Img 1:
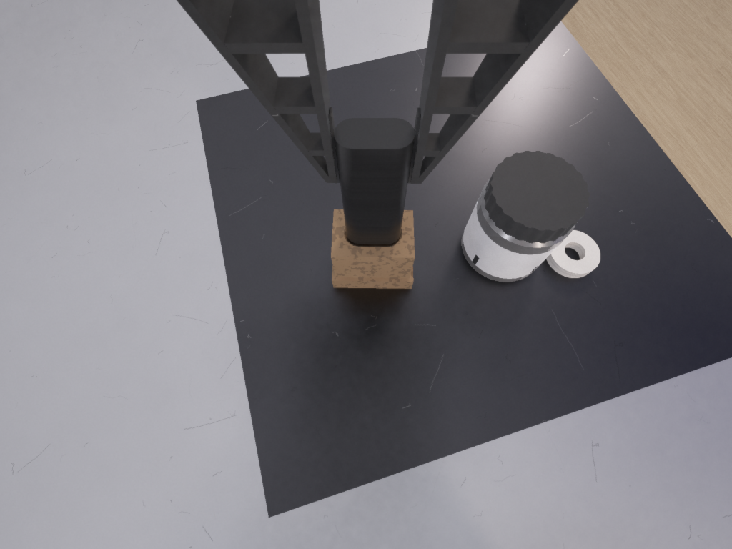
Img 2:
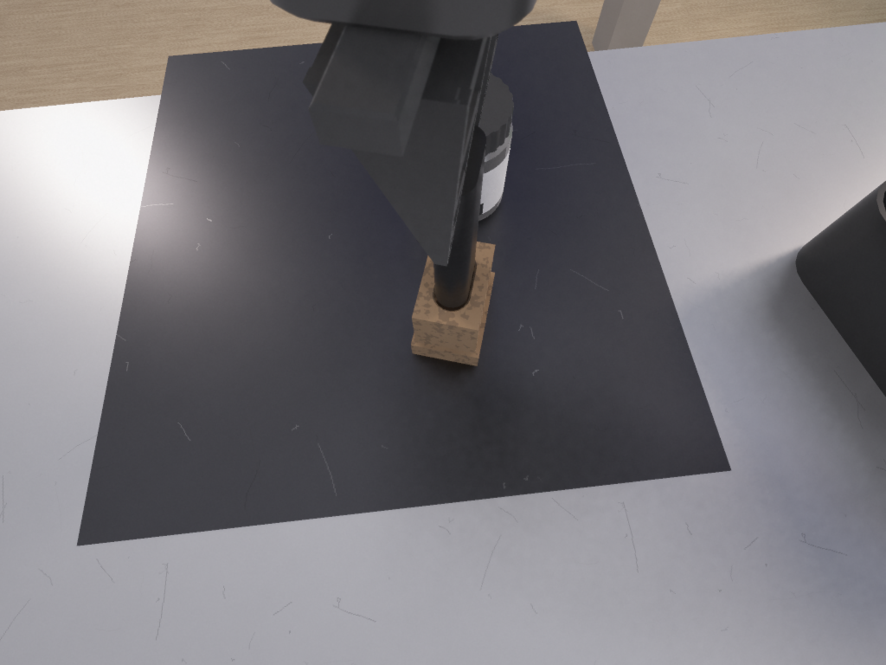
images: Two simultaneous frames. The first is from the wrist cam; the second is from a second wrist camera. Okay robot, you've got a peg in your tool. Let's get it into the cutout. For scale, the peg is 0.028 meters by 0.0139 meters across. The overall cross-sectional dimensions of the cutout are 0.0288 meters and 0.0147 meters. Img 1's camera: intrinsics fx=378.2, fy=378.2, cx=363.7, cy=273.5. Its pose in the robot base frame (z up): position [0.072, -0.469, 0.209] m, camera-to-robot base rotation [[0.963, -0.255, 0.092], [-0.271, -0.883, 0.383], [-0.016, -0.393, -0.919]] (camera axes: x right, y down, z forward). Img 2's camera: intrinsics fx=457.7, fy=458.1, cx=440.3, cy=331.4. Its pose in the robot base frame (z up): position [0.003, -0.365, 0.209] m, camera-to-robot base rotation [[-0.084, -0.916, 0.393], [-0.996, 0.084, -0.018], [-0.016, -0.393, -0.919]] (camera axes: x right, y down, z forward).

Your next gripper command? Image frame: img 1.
It's lined up and straight, so guide it straight in.
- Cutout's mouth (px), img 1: x=373, y=232
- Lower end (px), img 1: x=373, y=231
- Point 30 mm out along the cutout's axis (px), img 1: x=373, y=199
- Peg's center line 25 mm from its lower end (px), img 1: x=373, y=204
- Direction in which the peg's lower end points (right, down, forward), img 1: [0.02, 0.39, 0.92]
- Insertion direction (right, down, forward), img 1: [0.02, 0.39, 0.92]
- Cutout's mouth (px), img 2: x=454, y=280
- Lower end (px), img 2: x=455, y=278
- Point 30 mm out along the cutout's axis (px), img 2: x=455, y=239
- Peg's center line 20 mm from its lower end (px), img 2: x=455, y=252
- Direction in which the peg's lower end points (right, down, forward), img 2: [0.02, 0.39, 0.92]
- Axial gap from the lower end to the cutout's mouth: 1.1 mm
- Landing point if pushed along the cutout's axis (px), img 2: x=455, y=279
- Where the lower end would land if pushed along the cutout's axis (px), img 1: x=373, y=232
